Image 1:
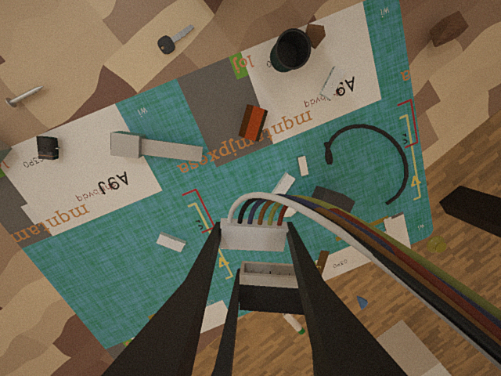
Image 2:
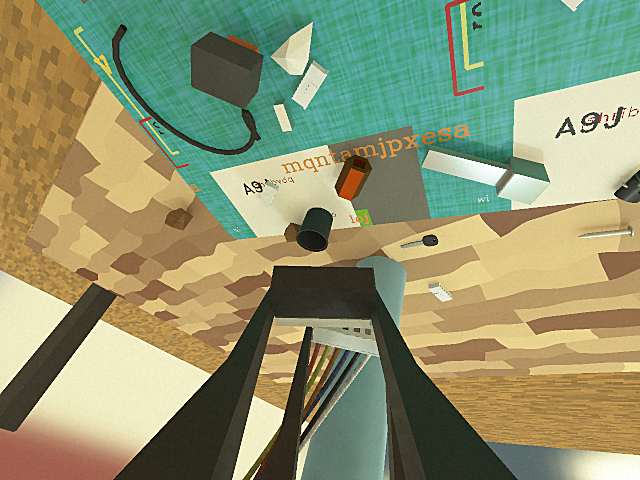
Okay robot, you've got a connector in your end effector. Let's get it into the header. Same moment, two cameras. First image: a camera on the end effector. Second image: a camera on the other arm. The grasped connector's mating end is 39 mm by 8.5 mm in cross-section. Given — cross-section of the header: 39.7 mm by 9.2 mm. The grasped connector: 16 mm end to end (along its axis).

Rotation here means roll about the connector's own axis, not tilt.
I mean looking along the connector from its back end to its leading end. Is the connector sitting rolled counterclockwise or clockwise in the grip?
counterclockwise
